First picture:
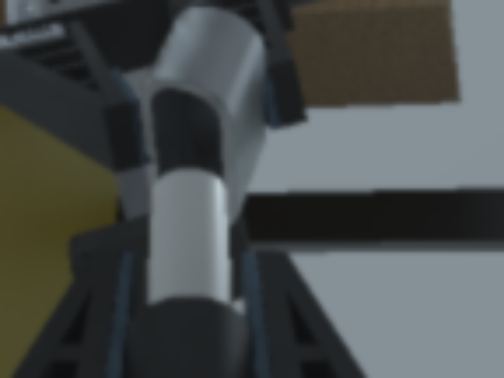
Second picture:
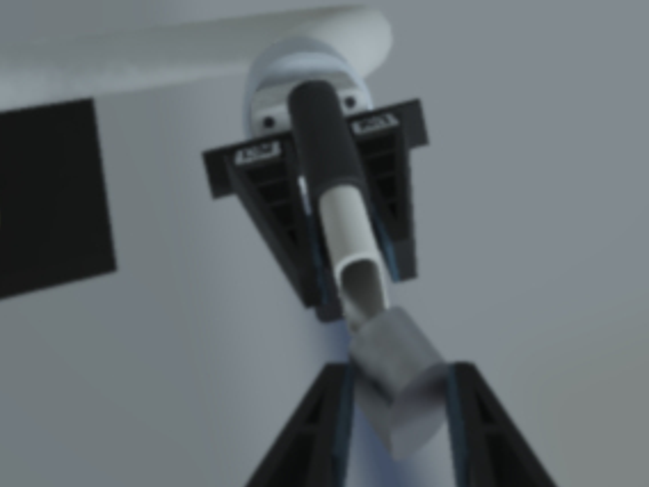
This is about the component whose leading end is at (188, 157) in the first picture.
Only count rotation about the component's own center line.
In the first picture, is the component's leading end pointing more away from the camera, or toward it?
Toward
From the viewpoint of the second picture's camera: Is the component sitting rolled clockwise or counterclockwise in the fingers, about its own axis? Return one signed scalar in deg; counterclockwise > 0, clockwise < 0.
1.2
